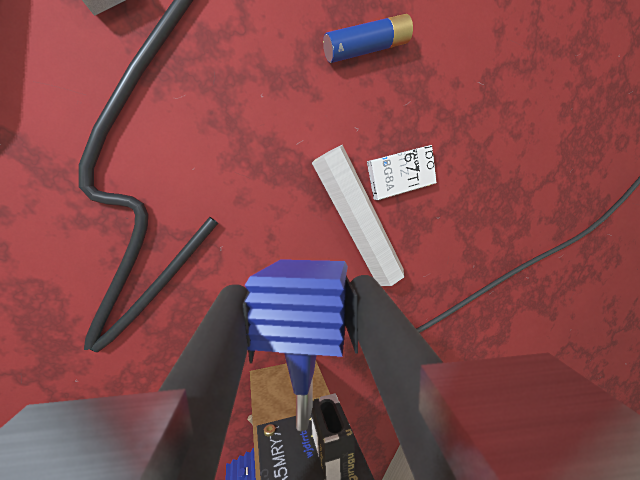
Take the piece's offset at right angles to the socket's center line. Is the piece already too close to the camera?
Yes
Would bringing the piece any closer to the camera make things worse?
Yes
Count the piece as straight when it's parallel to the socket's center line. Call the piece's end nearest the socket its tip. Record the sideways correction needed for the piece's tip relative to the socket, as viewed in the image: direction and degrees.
Right, 3°
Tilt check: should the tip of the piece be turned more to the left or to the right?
right
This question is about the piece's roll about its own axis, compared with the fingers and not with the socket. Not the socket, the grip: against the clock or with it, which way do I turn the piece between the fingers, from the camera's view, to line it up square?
against
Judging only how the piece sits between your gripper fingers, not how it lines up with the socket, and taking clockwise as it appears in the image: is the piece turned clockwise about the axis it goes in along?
Yes
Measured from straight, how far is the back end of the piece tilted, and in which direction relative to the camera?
8°, away from the camera
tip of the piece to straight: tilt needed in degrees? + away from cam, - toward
+8°
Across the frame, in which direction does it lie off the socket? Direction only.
left
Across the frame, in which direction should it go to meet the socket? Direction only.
right
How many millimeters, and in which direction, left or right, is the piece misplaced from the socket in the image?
10 mm, left
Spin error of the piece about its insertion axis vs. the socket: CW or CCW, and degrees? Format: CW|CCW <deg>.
CW 23
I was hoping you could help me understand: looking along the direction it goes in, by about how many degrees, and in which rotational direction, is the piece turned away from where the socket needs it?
23° clockwise
